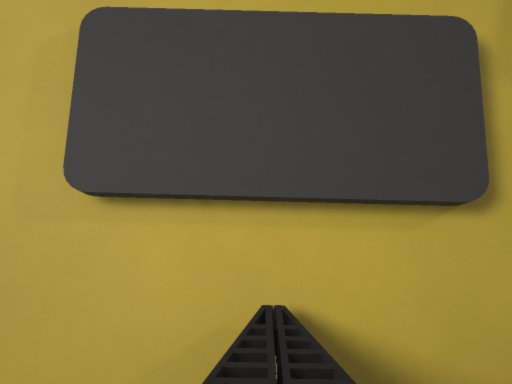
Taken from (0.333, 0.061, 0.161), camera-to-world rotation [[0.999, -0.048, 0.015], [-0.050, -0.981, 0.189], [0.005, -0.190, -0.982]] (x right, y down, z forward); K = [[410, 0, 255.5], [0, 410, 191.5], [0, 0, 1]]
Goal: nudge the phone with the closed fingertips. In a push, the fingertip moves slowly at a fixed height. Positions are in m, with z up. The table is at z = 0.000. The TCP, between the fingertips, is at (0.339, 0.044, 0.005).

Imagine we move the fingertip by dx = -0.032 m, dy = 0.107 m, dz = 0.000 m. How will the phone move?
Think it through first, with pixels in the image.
The push goes from (272, 317) to (181, 52).
In the image, it goes mostly up.
The center of mass is at (276, 104).
The push's line passes left of the center of mass.
Pushing up, left of the center of mass, turns it clockwise.
Answer: It slides, and turns clockwise by about 35° (seen from above).
